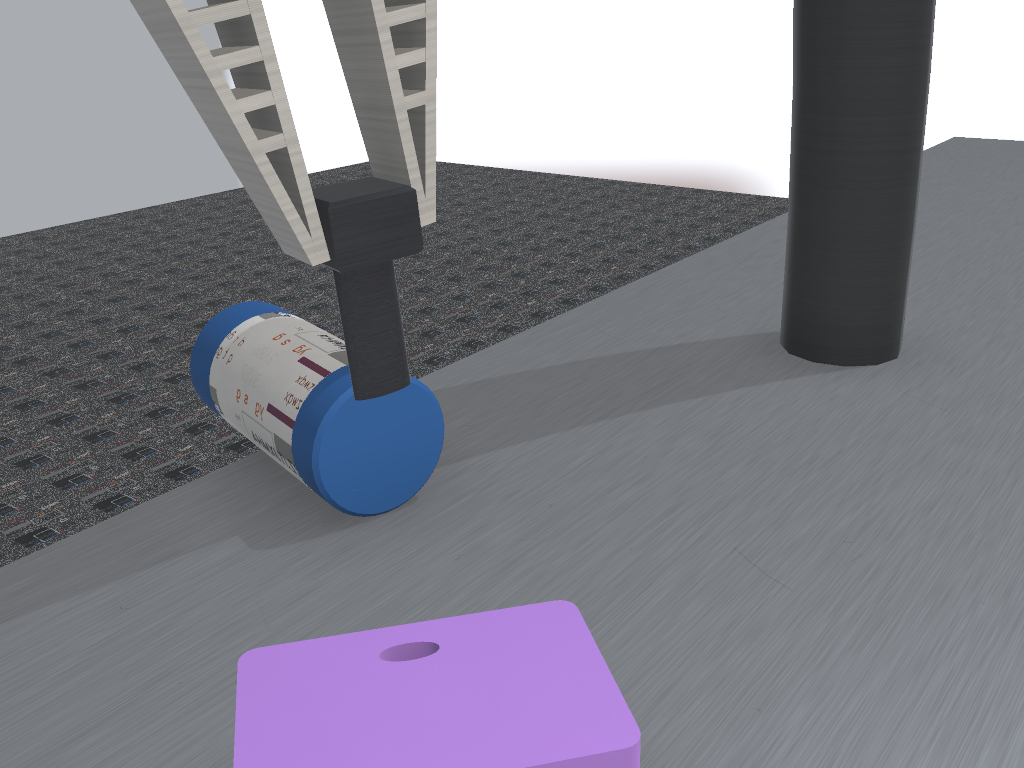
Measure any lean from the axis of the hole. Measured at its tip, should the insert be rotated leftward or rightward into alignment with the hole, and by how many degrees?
Leftward, 4°
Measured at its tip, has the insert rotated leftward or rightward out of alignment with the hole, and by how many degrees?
Rightward, 4°
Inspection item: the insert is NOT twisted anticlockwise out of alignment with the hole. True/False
False
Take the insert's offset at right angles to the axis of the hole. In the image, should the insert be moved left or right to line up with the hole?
Right
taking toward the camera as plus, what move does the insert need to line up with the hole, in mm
-5 mm
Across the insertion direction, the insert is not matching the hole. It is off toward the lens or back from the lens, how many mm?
Toward the lens, 5 mm.
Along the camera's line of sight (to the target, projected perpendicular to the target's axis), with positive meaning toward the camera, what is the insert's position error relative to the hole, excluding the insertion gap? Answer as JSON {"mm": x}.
{"mm": 5}
